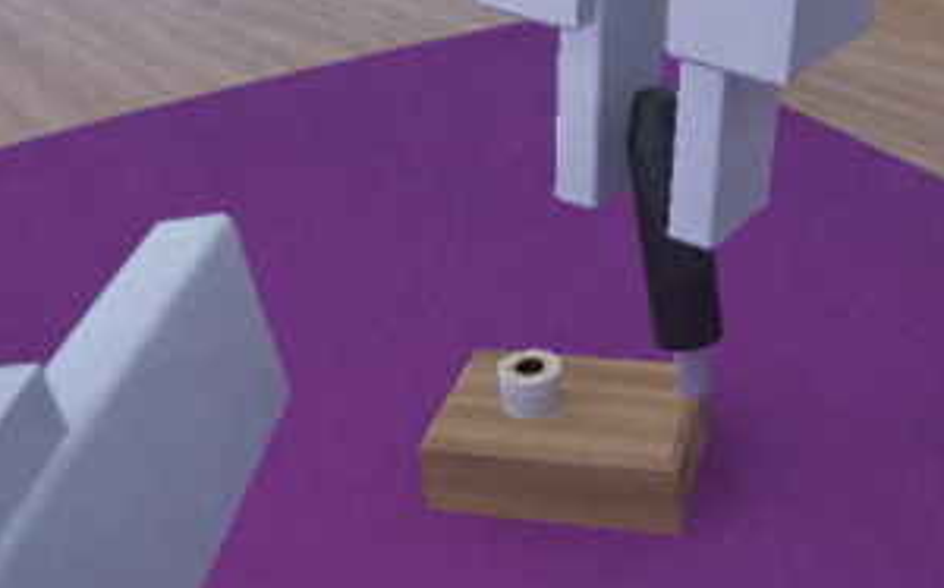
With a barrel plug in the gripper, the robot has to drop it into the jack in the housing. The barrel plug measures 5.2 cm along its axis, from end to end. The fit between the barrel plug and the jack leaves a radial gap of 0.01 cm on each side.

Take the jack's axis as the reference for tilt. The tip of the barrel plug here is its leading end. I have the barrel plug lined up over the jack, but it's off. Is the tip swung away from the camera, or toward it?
Toward the camera.
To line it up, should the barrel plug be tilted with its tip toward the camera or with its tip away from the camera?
Tilt it 4° with its tip away from the camera.
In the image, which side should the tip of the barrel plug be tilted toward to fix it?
Left
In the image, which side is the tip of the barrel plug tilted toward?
Right
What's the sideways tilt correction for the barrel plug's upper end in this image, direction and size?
Right, 5°
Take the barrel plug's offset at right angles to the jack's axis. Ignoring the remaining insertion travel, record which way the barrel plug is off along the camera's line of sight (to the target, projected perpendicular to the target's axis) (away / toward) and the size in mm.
Toward, 17.0 mm
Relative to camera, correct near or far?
Far
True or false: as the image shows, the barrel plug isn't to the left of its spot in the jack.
True
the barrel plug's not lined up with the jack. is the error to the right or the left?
to the right
